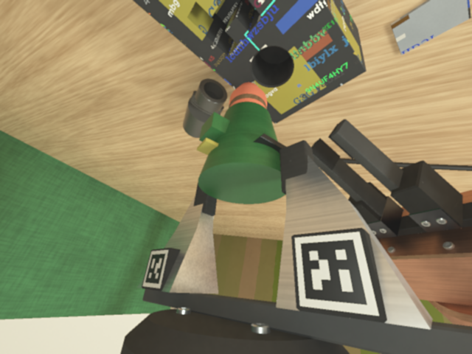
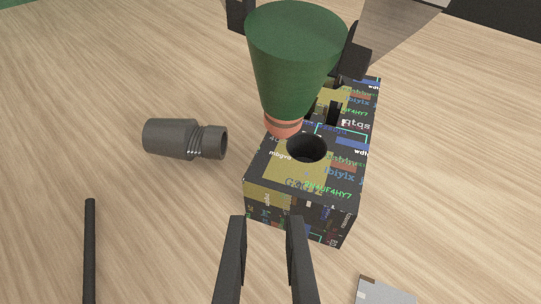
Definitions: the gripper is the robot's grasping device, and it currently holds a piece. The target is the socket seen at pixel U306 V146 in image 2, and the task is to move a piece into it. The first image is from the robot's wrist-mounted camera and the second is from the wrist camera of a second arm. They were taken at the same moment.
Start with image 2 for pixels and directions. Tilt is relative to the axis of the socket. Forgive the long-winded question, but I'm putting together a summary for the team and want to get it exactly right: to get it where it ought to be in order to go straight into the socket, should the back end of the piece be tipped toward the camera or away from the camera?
Away

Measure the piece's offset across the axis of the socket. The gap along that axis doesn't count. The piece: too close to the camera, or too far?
Too far

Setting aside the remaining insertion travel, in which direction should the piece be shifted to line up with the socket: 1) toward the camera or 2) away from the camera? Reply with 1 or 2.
1

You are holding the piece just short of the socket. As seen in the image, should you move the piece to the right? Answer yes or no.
Yes

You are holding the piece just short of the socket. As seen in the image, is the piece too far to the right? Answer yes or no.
No

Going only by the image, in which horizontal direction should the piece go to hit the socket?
Rightward

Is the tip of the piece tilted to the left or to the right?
The tip is tilted to the left.
